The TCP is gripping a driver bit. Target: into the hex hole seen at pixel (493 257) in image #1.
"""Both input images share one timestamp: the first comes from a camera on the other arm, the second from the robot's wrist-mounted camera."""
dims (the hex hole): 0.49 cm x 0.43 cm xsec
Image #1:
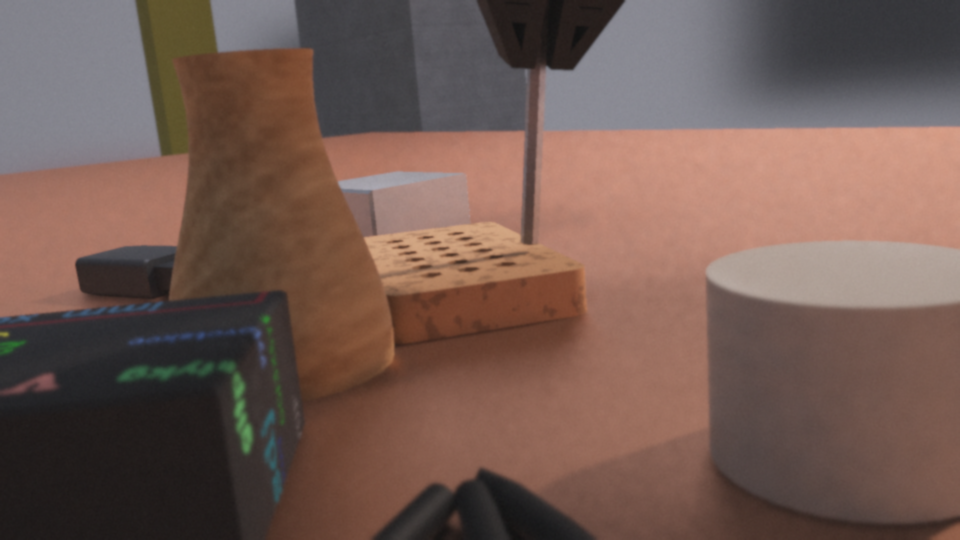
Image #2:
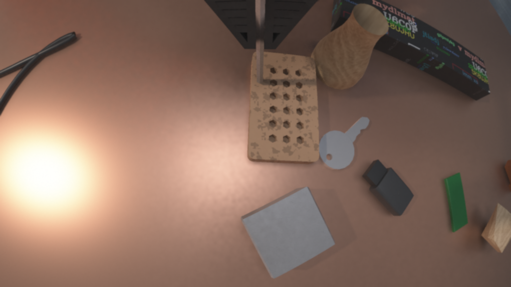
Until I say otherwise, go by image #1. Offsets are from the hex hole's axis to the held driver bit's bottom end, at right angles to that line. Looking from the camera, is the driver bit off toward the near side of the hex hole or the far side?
Far side
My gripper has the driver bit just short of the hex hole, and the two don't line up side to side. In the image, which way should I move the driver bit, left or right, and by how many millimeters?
Left, 7.9 mm
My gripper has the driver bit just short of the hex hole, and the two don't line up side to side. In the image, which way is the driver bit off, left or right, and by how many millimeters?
Right, 7.9 mm
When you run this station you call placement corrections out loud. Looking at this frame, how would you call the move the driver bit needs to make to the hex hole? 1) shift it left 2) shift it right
1
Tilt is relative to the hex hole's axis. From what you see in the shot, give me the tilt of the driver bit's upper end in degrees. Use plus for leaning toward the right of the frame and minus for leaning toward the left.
6.3°
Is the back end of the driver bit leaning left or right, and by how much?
Right, 6.3°
